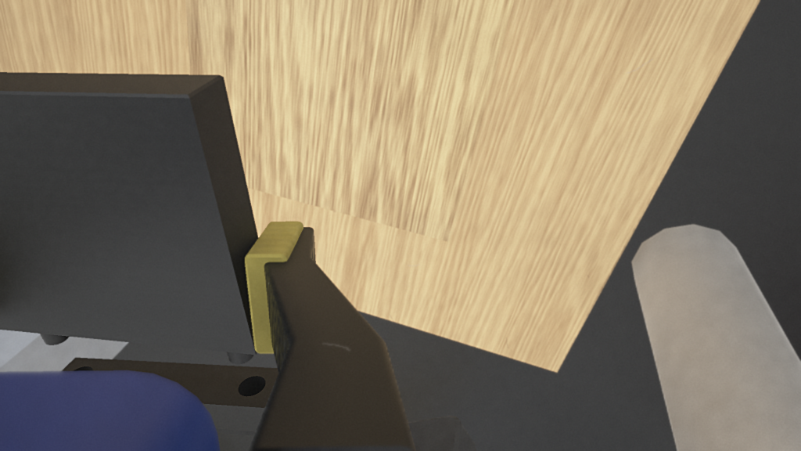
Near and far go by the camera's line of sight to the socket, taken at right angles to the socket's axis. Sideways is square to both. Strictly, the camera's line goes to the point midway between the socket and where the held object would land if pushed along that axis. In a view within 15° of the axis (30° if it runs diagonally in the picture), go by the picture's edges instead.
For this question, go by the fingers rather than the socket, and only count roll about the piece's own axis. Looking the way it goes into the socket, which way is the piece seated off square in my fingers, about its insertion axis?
Clockwise

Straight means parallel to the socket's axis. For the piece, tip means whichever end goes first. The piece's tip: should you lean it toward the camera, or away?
toward

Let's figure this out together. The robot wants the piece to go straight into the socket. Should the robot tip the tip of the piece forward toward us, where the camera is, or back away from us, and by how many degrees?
Forward toward us, 5 degrees.

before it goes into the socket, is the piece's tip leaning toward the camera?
no
